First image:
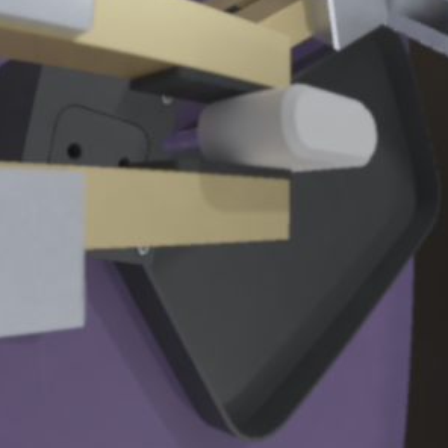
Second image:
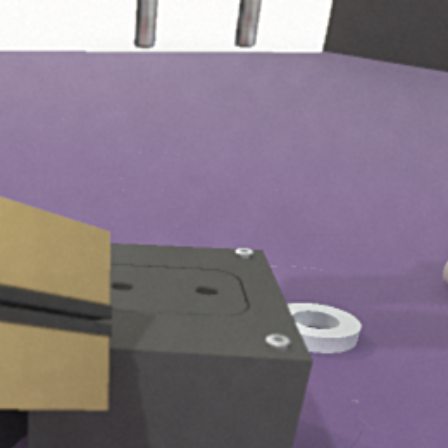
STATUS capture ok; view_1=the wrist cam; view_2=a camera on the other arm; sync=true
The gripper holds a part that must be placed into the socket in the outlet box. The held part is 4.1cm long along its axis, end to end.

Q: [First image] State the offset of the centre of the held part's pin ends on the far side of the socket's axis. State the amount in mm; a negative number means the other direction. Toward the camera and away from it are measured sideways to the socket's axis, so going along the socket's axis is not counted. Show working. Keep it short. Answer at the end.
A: The first image: tip at (198, 147), socket at (100, 158)
The second image: tip at (194, 47), socket at (164, 288)
Let g be the gap along the axis, d the offset away from the first image's camera, and s the offset downward in the first image
s ≈ -0.2 mm
In the first image it looks 24.0 mm out along the axis: 0.52 g + 0.86 d = 24.0
In the second image it looks 44.7 mm out along the axis: 0.93 g - 0.14 d + 0.33 s = 44.7
Solving: g = 48.0 mm, d = -1.1 mm
Final answer: -1.1

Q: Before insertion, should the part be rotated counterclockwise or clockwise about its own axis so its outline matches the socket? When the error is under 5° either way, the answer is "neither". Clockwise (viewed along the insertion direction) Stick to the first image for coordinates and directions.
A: clockwise

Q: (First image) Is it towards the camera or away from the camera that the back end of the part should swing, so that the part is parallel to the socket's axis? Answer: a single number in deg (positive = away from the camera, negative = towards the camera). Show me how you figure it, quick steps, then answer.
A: Tip at (198, 147)
30 mm back along its center line: (296, 132)
If it were straight, that would be at (294, 137)
The difference has a component of 1.6 px away from the camera
At about 2.99 px/mm, that's 1.6 / 2.99 = 0.5 mm
Its back end leans asin(0.5 / 30) = 1° that way, so its tip points towards the camera
Final answer: -1

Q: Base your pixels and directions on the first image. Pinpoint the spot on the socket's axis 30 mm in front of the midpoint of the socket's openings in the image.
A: (157, 152)

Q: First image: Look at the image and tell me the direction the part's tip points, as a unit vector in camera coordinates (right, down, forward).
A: [-0.73, 0.02, 0.69]

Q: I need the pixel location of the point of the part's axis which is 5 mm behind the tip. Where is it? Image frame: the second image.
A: (197, 16)

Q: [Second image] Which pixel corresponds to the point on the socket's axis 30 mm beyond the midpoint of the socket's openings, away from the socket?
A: (179, 147)

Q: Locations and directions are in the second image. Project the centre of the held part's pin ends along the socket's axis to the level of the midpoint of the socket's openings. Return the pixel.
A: (168, 288)

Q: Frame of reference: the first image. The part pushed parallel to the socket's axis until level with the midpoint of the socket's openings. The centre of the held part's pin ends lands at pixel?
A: (98, 158)
